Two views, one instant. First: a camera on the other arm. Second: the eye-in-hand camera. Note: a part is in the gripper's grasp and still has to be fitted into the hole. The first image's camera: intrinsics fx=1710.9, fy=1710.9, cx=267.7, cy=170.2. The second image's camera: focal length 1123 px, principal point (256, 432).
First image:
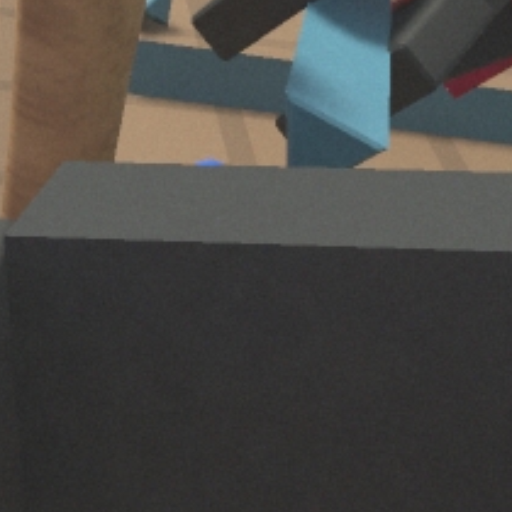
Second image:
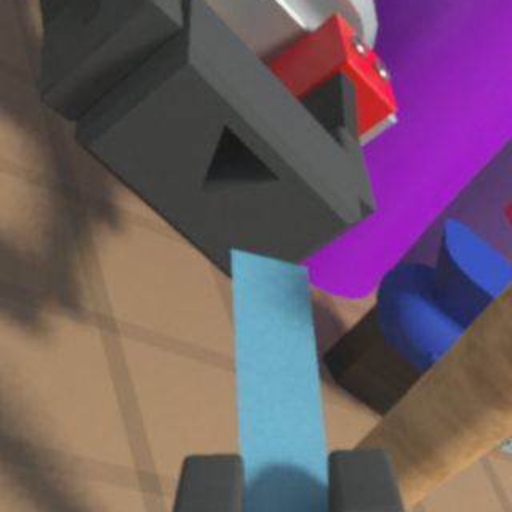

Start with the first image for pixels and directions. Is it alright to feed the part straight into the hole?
Not yet. Tilt the part's tail end 3 degrees right and 2 degrees toward the camera, pivoting on its tip. Twist it 30 degrees clockwise, as seen from its tail end. Move the part 4 mm right. Then guide it straight in.
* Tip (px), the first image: (320, 149)
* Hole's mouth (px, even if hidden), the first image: (336, 256)
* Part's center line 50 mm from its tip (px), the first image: (337, 35)
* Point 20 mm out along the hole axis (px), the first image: (357, 180)
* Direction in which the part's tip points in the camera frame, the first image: [-0.07, 0.30, -0.95]
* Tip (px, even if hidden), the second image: (261, 272)
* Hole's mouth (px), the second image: (234, 166)
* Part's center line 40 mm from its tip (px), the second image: (276, 493)
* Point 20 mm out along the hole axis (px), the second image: (235, 242)
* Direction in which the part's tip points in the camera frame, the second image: [-0.04, -0.76, 0.65]
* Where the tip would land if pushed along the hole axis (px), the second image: (258, 177)
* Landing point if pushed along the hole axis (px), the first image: (288, 238)
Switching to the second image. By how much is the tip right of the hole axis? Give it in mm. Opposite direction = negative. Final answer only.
4
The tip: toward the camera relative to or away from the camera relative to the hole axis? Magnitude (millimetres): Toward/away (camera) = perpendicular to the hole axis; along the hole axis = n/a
Away, 2 mm
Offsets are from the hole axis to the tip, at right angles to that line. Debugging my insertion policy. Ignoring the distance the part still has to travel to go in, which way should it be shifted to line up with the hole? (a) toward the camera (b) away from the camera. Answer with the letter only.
a
